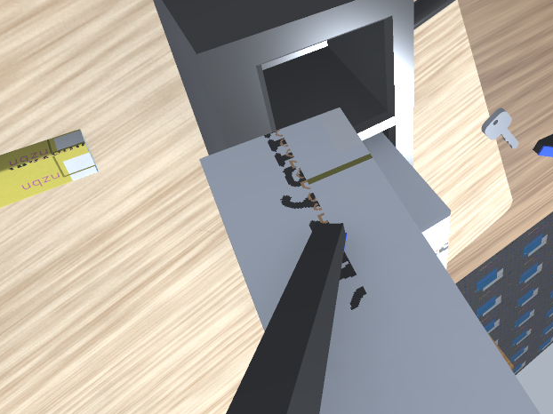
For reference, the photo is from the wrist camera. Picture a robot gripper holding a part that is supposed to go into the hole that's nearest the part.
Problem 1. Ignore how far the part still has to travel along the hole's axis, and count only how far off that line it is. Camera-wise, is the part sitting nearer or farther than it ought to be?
nearer

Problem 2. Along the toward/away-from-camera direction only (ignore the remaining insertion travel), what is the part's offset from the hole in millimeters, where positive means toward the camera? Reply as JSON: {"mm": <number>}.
{"mm": 8.2}

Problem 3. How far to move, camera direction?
8.2 mm away from the camera.

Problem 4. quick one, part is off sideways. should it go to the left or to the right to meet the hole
to the right

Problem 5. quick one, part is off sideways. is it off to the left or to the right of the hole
to the left

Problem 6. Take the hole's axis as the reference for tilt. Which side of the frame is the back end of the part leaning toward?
Left

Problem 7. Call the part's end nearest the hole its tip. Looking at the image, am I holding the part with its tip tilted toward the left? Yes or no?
No
